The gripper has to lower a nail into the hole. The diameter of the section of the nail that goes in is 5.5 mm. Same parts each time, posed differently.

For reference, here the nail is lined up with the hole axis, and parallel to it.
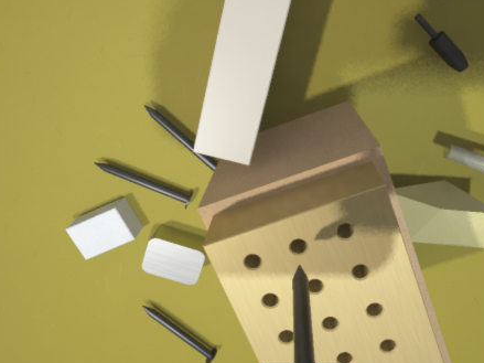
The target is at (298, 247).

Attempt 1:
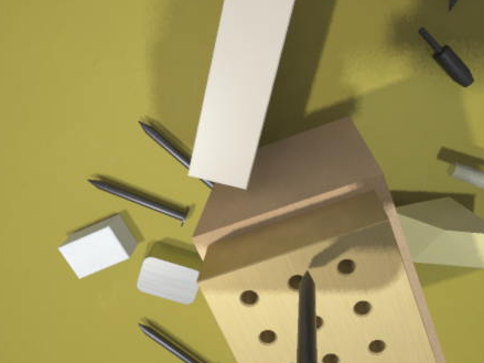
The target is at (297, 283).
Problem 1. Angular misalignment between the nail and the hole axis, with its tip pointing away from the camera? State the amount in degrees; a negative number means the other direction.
4
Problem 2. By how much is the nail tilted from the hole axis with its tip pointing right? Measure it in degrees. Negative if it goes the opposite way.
3
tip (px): (307, 271)

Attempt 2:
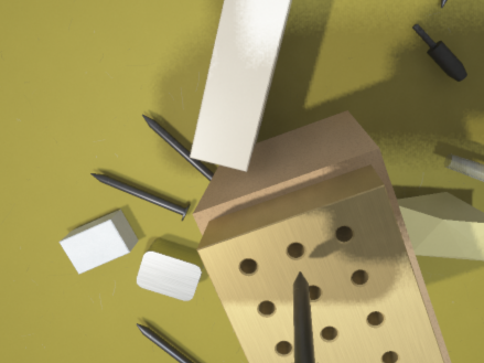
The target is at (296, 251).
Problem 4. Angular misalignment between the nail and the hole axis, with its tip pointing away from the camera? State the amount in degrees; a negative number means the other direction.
0
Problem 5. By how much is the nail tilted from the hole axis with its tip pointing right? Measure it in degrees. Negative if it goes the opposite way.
0
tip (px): (300, 272)

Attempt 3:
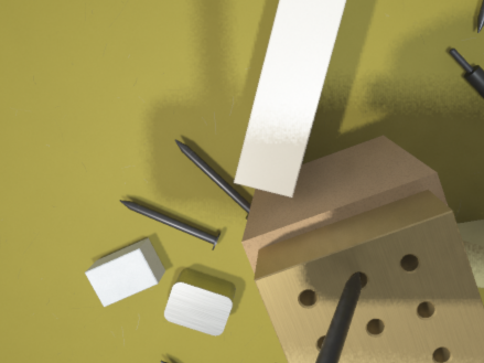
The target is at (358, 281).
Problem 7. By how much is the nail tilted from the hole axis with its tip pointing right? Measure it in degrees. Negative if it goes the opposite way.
22
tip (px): (358, 272)

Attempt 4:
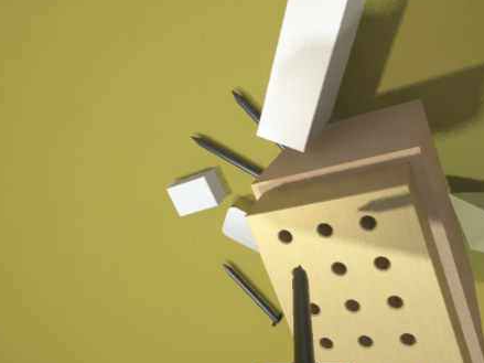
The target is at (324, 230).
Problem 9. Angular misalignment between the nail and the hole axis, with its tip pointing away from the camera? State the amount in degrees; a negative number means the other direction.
8
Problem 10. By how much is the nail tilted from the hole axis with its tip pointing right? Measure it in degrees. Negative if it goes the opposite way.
-16
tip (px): (299, 265)

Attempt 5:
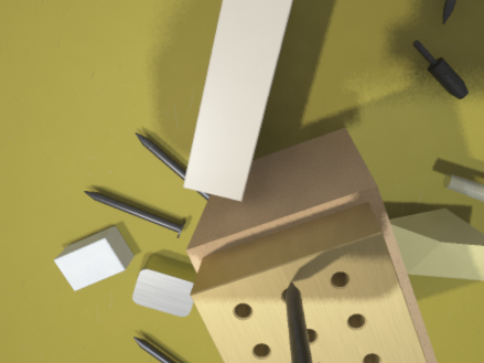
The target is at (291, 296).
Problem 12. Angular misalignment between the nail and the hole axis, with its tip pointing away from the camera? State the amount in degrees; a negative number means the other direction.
8
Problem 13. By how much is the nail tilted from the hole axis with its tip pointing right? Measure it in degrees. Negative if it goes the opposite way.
-3
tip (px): (291, 282)
